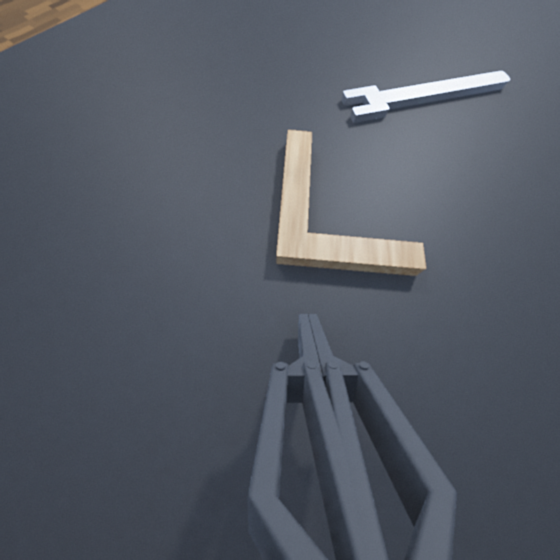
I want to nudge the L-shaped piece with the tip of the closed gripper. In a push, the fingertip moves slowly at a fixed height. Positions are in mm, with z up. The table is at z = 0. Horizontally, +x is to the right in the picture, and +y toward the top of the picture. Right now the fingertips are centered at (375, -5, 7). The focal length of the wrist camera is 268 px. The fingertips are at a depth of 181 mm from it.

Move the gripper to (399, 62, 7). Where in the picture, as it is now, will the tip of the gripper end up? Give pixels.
(334, 239)

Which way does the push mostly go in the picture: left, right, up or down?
up

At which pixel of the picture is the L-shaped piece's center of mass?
(321, 217)

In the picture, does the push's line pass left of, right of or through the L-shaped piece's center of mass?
Right of it

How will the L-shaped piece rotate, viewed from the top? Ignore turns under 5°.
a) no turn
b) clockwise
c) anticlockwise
c

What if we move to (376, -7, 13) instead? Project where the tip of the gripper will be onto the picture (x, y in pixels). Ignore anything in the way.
(309, 327)
